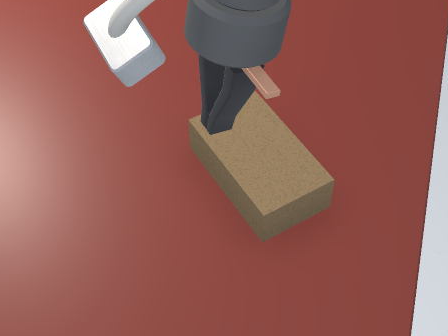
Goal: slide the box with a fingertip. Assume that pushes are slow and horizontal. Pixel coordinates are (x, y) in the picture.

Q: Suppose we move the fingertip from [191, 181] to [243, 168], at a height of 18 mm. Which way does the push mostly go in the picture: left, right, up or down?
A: right

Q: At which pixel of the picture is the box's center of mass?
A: [258, 162]

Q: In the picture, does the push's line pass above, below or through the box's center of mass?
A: Through it

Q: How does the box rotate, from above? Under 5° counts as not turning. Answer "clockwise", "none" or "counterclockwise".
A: none
